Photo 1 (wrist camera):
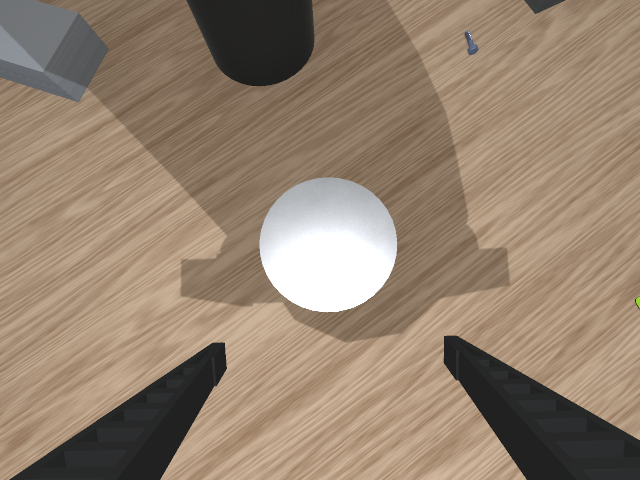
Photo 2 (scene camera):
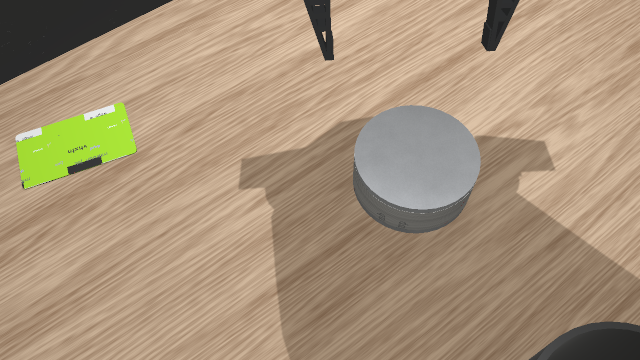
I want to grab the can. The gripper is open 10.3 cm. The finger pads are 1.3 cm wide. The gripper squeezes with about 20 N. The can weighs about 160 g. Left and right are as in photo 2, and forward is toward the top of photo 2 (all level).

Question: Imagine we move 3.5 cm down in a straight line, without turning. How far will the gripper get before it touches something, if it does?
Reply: All the way
